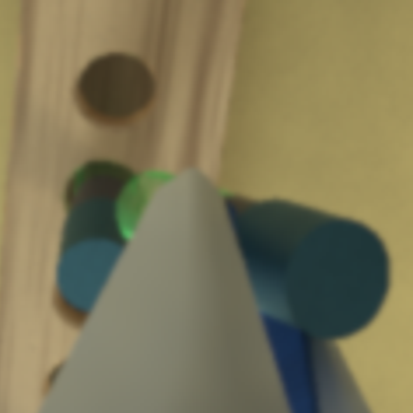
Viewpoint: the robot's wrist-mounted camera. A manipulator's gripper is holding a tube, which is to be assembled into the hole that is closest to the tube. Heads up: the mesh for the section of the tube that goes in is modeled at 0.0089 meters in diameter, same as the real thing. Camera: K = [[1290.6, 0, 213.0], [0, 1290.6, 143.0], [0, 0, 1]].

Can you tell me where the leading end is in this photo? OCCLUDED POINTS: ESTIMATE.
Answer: (149,207)

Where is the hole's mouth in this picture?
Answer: (116,91)

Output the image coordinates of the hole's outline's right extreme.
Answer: (156,93)

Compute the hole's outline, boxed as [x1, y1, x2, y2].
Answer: [77, 54, 156, 128]

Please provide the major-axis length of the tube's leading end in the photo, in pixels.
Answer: 70 px

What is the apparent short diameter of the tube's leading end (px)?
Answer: 63 px

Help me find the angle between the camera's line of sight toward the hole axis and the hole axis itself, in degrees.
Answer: 21 degrees

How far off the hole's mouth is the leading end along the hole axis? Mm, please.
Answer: 34.9 mm

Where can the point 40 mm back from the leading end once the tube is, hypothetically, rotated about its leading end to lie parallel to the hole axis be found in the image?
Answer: (146,411)

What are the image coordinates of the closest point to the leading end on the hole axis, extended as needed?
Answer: (107,200)

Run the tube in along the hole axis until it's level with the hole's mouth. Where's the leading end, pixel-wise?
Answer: (151,97)

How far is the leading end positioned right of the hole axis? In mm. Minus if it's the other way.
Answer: +4.8

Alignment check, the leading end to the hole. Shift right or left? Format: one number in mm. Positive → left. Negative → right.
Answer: +4.8

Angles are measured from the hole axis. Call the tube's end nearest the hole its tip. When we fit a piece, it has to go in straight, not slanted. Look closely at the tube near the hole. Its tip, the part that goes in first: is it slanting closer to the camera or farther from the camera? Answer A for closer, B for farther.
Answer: B

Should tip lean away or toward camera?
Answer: toward

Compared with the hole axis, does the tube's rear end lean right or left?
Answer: Right

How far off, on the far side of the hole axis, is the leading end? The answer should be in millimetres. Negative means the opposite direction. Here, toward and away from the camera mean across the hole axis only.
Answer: +0.7
